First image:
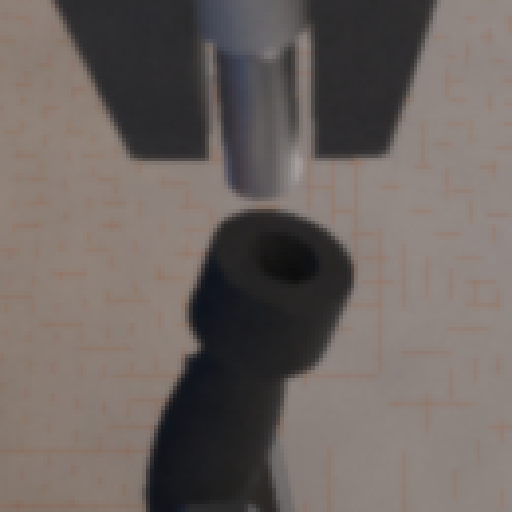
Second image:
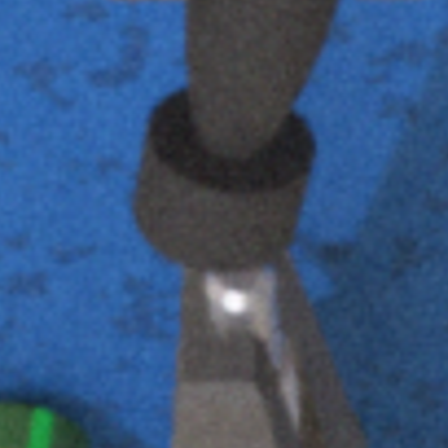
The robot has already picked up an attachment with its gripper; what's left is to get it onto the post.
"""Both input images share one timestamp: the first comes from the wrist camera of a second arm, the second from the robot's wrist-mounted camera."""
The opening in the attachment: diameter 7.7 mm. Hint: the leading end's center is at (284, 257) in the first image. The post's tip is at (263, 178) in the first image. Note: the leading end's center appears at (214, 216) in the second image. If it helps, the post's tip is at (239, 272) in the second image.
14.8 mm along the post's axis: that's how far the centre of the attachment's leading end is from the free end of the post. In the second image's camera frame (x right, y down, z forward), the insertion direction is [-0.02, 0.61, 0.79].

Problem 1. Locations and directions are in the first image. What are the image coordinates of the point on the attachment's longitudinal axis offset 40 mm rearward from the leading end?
(190, 498)
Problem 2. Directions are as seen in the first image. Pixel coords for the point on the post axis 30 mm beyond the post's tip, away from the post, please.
(274, 347)
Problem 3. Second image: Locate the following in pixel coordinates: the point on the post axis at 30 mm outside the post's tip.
(219, 116)
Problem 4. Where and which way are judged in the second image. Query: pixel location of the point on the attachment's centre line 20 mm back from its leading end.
(249, 52)
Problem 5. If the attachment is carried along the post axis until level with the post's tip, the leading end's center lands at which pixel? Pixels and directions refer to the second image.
(225, 286)
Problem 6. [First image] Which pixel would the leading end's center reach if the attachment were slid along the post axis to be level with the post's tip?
(280, 167)
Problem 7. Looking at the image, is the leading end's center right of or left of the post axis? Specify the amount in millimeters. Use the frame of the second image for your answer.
Left, 1.7 mm
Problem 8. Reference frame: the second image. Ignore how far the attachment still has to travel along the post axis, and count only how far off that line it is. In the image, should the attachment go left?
No
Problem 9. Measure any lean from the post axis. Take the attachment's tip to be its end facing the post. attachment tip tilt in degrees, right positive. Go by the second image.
-15
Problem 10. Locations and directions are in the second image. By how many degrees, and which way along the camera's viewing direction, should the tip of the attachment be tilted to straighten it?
16° away from the camera
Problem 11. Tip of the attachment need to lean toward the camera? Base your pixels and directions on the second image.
No
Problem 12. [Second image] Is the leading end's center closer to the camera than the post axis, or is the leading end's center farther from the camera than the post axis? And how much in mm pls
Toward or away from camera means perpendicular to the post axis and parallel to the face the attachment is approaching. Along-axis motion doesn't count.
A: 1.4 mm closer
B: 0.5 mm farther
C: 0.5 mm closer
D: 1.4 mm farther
A
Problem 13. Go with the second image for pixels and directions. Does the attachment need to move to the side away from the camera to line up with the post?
Yes
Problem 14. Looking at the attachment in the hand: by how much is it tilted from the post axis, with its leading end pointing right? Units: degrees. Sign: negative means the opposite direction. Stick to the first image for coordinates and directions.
19
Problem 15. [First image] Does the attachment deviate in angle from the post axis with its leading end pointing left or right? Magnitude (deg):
Right, 19 deg
